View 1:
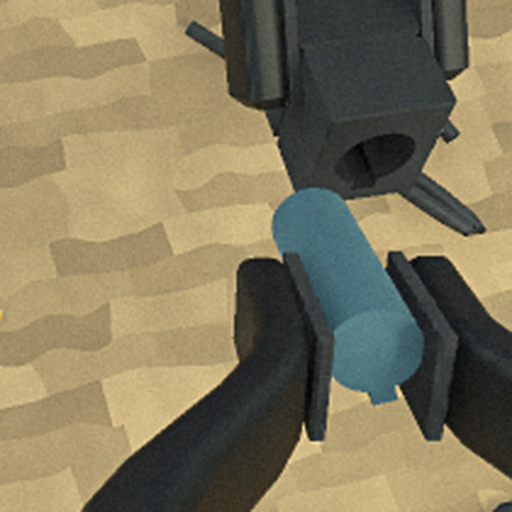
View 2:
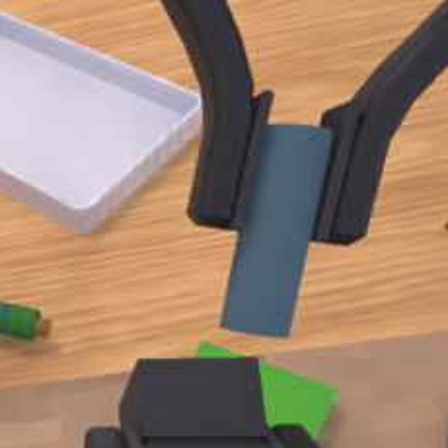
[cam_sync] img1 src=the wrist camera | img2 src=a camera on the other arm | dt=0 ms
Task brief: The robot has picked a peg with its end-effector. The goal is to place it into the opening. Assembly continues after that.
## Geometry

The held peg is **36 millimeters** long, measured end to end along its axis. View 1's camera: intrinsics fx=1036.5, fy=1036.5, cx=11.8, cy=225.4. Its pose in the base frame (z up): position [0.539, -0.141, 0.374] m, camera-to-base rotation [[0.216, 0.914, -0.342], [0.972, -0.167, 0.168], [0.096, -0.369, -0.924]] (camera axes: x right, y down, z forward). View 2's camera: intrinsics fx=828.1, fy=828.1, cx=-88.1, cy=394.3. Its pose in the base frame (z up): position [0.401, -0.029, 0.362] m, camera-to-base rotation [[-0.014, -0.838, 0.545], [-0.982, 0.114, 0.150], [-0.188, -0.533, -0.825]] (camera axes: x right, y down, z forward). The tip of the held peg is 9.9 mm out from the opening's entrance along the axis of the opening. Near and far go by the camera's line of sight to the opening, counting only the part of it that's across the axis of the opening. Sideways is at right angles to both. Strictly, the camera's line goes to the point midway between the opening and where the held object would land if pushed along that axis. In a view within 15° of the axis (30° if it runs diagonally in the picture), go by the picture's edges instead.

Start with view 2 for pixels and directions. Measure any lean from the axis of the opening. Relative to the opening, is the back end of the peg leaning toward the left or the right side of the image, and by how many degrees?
Toward the right side, 17 degrees

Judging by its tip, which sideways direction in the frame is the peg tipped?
Left

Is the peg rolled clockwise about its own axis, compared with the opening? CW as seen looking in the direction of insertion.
No

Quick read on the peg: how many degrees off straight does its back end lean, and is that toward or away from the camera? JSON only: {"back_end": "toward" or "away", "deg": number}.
{"back_end": "toward", "deg": 28}

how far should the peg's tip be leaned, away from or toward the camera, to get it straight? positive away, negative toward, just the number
-28°
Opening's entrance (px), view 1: (375, 158)
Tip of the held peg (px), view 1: (310, 223)
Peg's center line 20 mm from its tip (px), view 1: (342, 287)
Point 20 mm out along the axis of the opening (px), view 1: (420, 264)
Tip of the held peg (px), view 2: (253, 332)
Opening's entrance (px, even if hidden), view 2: (182, 382)
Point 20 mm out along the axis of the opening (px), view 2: (173, 284)
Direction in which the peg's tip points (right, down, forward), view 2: [-0.12, 0.97, 0.20]
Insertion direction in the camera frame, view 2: [-0.02, 0.94, -0.35]
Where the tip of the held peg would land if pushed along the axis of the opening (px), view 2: (259, 382)
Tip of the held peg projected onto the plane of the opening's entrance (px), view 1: (291, 173)

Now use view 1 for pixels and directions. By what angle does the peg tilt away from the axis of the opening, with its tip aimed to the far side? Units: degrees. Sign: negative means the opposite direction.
32

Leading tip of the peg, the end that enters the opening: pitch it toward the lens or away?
Toward the lens
